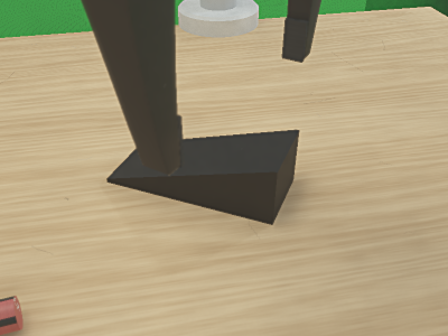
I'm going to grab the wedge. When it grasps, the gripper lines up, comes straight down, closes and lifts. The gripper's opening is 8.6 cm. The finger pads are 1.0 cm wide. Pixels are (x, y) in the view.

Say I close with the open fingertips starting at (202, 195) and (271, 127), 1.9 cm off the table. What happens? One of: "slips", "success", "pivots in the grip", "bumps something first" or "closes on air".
success
